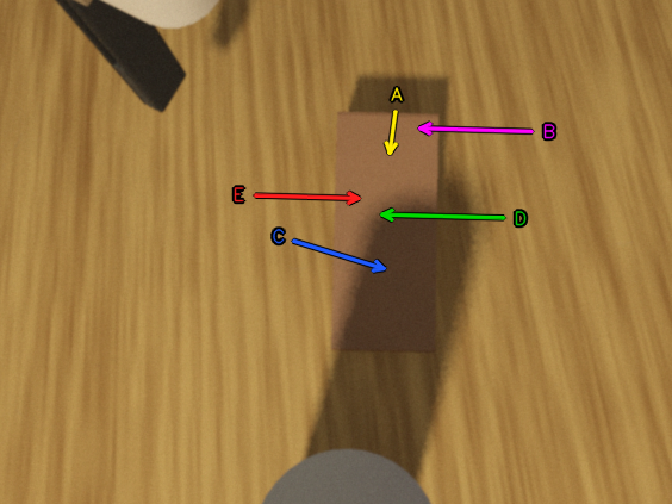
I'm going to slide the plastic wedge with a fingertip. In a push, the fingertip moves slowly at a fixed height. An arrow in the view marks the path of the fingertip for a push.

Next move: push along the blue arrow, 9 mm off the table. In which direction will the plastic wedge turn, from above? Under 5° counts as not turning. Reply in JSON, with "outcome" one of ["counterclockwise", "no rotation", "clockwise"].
{"outcome": "counterclockwise"}
